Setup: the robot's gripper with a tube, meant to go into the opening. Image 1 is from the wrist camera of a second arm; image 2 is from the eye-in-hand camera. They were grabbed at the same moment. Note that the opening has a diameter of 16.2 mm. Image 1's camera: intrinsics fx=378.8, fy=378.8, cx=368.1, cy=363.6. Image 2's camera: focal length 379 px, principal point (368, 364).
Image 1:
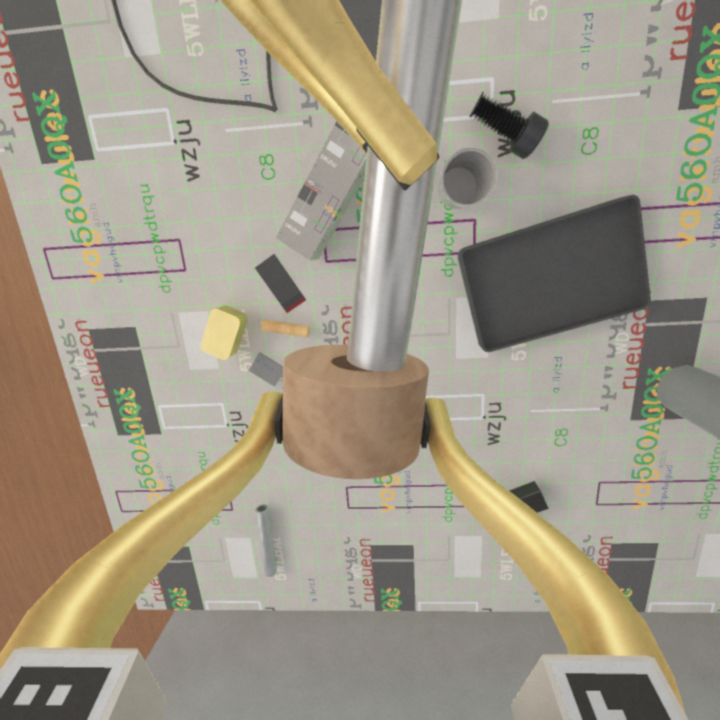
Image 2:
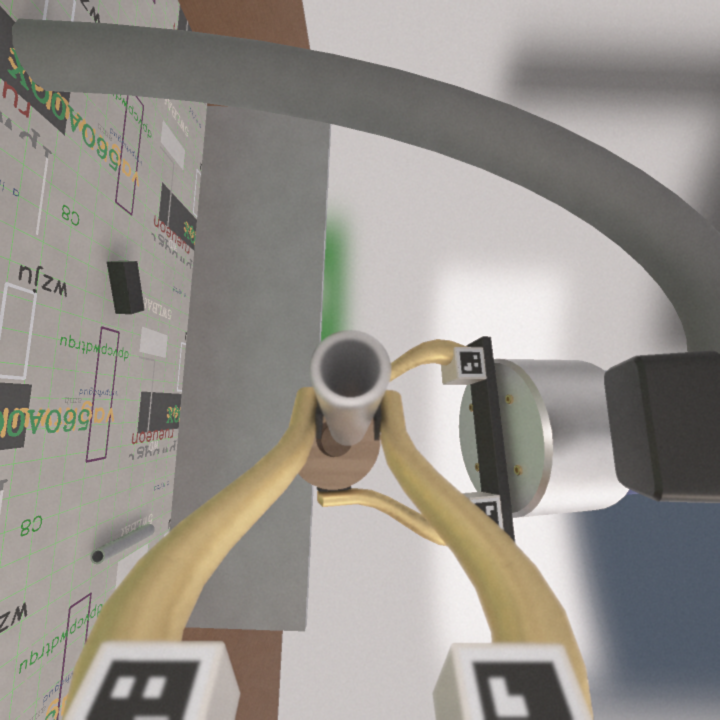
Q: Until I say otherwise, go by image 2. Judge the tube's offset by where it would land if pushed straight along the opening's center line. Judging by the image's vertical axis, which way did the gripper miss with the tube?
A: Up

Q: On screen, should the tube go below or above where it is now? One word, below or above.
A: below

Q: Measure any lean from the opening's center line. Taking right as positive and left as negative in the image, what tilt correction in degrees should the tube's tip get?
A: 3.6°

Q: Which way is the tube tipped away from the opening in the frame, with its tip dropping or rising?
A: dropping

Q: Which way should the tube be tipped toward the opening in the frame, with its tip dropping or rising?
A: rising

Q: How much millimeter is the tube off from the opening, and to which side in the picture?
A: 5.9 mm to the right

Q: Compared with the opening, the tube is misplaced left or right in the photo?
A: Right

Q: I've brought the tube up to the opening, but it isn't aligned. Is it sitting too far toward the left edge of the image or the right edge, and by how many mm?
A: The right edge, 5.9 mm
